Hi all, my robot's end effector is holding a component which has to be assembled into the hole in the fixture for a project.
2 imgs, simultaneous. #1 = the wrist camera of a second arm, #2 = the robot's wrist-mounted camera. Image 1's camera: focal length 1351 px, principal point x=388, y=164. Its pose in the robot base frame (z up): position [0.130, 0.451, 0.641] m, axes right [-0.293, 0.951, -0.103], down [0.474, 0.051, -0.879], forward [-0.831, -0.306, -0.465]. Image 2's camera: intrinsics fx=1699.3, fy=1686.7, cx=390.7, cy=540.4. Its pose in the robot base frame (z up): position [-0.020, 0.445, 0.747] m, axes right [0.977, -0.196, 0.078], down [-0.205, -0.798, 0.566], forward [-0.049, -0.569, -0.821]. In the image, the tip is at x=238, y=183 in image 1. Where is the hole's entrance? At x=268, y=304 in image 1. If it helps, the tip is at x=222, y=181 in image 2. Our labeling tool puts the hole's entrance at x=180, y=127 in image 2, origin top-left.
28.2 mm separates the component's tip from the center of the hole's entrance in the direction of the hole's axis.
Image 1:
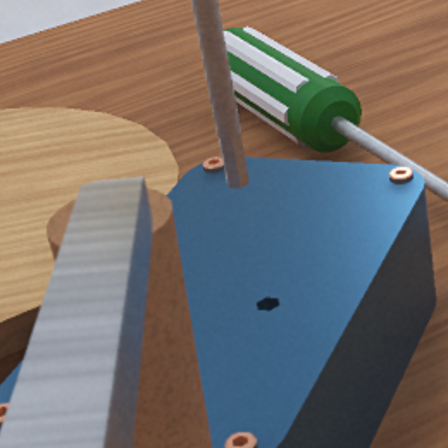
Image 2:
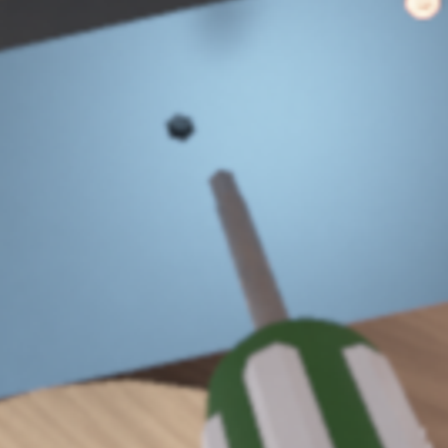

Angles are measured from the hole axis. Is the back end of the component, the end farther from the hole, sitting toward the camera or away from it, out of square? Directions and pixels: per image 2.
Toward the camera
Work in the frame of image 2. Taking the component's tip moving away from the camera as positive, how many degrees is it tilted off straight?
5°
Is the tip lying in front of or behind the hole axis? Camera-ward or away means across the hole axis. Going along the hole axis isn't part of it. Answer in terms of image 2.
in front
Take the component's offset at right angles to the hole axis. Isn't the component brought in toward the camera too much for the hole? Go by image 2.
Yes
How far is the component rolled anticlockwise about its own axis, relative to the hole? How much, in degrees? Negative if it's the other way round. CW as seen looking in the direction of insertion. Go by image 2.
5
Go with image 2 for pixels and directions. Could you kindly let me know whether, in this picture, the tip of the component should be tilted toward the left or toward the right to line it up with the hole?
The tip should be tilted toward the right.
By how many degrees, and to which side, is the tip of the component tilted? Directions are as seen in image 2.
6° to the left
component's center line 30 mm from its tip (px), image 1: x=208, y=21
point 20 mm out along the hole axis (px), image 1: x=250, y=205
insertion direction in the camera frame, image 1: [0.10, 0.88, 0.47]
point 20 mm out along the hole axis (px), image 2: x=176, y=182
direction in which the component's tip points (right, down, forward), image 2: [-0.19, -0.49, 0.85]
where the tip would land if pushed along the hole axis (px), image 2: x=223, y=104
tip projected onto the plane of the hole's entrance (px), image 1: x=263, y=327
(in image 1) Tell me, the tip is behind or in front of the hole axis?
in front
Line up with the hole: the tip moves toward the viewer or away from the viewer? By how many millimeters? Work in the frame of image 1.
away, 7 mm
